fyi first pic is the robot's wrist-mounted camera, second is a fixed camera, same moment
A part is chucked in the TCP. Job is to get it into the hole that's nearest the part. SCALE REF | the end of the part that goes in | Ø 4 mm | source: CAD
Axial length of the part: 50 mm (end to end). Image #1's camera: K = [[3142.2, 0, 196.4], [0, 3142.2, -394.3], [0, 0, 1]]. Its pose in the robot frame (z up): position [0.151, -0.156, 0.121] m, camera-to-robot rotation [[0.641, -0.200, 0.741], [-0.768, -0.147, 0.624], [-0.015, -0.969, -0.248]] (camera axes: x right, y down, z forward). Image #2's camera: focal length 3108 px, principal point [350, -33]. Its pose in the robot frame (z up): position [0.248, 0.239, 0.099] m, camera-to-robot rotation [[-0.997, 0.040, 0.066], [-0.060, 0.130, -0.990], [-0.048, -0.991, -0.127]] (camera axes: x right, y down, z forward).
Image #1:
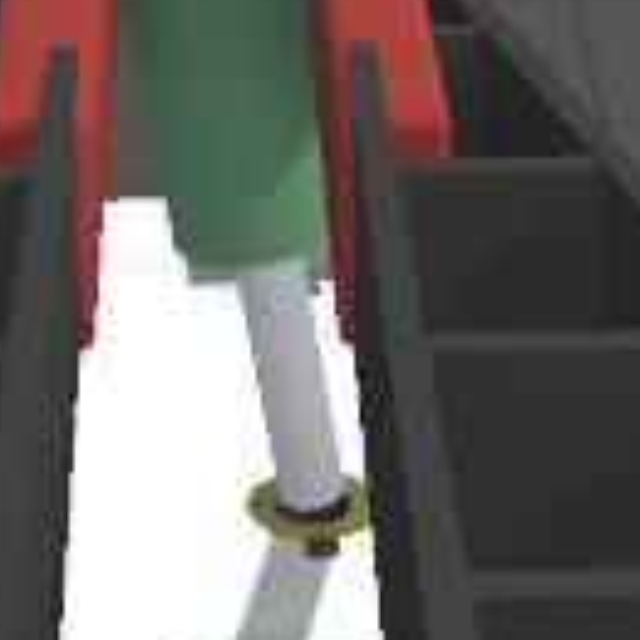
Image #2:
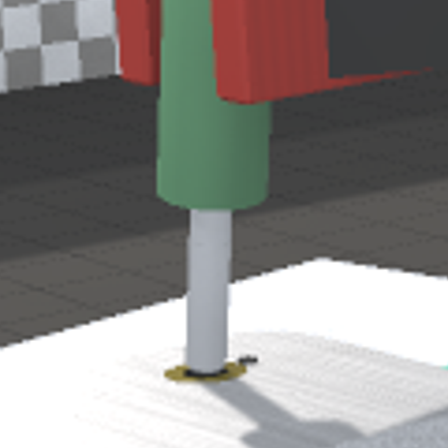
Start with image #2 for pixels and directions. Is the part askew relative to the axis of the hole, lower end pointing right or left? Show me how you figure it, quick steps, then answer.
Lower end at [205, 368]
20 mm back along its center line: [212, 172]
If it were straight, that would be at [194, 165]
The difference has a component of 17.8 px right
At about 10.51 px/mm, that's 17.8 / 10.51 = 1.7 mm
Its top leans asin(1.7 / 20) = 5° that way, so its lower end points left
=> Left
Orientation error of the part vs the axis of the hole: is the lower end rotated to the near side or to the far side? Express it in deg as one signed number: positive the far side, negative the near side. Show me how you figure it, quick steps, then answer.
If it were straight, the part would be seen about 75° from end-on
It's seen about 67° from end-on
Its top leans 75 - 67 = 8° to the near side, so its lower end points to the far side
=> 8
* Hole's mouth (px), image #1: [314, 504]
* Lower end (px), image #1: [314, 499]
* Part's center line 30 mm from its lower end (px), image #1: [224, 35]
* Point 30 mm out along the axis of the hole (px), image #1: [311, 35]
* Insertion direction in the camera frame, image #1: [0.02, 0.97, 0.25]
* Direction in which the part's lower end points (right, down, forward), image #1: [0.18, 0.95, 0.24]
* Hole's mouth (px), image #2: [205, 372]
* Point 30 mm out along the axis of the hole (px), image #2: [188, 65]
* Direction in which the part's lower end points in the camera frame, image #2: [-0.05, 0.96, 0.26]
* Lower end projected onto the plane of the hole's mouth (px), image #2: [205, 372]
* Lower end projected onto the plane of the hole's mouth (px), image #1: [314, 505]
